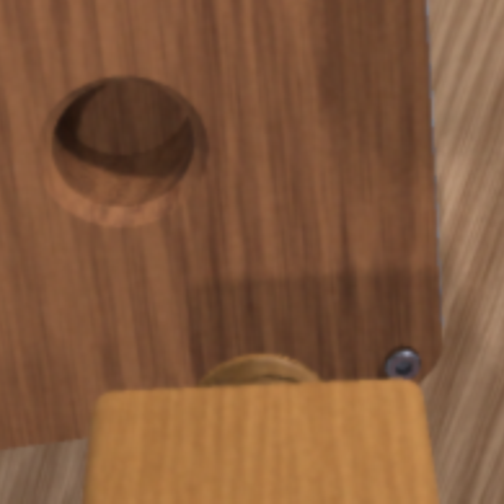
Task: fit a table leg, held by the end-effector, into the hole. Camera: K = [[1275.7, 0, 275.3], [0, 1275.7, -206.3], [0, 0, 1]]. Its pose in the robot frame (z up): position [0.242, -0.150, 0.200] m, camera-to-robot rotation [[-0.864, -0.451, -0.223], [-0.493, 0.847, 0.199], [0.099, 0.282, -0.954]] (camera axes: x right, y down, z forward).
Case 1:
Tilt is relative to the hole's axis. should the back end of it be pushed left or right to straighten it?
right
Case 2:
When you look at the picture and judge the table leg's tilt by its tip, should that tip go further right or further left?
The tip should go further left.
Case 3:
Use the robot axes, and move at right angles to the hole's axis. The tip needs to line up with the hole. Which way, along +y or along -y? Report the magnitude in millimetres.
-y, 4 mm
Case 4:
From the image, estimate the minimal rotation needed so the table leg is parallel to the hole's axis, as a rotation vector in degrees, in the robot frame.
[1, -4, 0]
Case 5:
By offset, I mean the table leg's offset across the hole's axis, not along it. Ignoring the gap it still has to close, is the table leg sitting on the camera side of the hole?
No
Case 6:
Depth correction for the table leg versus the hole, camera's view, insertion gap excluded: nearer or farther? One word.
nearer
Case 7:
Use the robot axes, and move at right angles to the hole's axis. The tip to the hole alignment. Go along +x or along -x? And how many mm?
+x, 19 mm
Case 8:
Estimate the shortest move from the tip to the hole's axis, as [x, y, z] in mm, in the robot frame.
[18.8, -4.4, 0.0]
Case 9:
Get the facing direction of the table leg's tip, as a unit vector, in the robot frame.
[-0.07, -0.02, -1.00]
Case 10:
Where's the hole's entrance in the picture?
[123, 152]
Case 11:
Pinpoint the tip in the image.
[260, 413]
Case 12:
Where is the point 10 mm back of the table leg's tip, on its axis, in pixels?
[261, 489]
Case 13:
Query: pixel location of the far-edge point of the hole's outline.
[127, 214]
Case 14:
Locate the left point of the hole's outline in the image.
[50, 158]
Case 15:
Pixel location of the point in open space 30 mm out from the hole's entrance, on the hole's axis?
[118, 318]
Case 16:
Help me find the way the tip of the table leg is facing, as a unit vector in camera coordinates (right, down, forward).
[-0.03, -0.27, 0.96]
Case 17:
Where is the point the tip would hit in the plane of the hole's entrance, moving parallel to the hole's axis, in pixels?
[239, 237]
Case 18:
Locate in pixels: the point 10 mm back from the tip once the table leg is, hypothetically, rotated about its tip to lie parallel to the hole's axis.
[269, 490]
